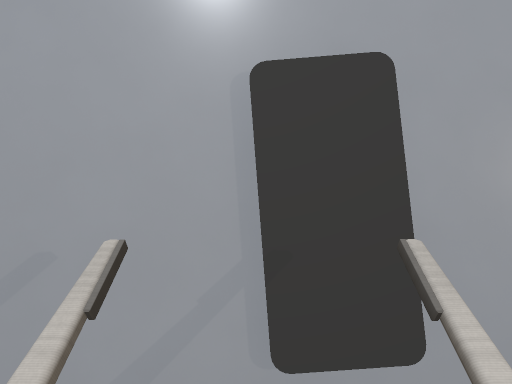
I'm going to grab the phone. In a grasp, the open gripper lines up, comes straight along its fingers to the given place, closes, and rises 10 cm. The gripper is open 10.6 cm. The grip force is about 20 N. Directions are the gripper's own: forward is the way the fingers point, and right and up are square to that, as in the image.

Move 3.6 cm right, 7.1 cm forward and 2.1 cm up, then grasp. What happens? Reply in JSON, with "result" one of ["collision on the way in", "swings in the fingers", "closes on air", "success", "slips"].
{"result": "success"}

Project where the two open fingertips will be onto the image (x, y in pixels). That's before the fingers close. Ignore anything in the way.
[229, 120] and [429, 119]

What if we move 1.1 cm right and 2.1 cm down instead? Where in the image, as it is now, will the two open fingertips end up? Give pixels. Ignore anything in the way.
[164, 278] and [411, 278]
